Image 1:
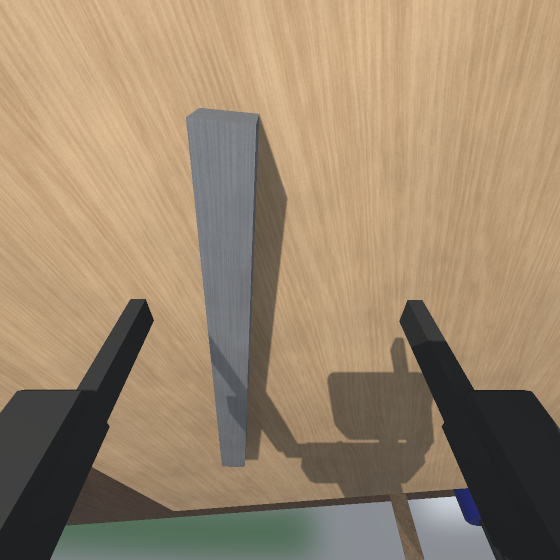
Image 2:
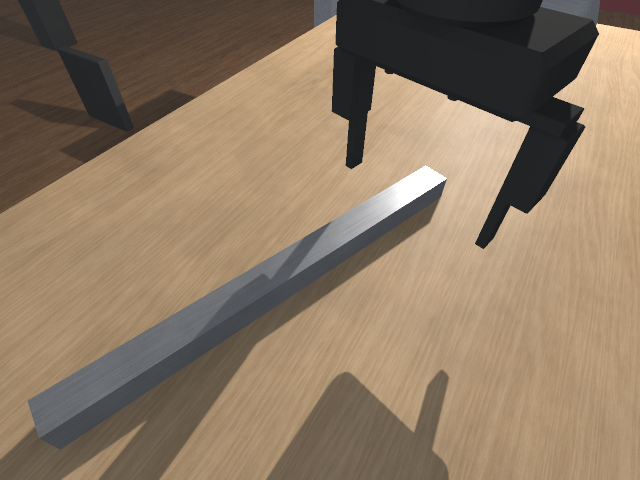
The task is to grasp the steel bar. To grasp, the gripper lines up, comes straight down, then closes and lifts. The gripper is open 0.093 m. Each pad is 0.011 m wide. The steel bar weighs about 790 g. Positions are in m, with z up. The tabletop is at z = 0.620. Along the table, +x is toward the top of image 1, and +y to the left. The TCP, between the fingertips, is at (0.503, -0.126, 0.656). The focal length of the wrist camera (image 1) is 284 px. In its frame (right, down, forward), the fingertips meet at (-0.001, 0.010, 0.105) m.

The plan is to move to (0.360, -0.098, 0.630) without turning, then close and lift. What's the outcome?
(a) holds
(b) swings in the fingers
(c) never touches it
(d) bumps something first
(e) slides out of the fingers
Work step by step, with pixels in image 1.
Open fingertips: (179, 419) and (302, 419)
Their height above the table: 0.010 m
Way in: clear.
The fingers overlap it by 0.008 m from their tips.
Width at the pads: 0.020 m
Once gripped, the pads press on it head-on.
Weight: about 790 g
Center of mass: (232, 369), 0.063 m horizontally from the middle of where it's gripped
That's more twist than the pads can resist.
Answer: b

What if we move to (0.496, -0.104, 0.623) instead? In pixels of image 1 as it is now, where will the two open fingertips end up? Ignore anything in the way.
(132, 270) and (328, 271)
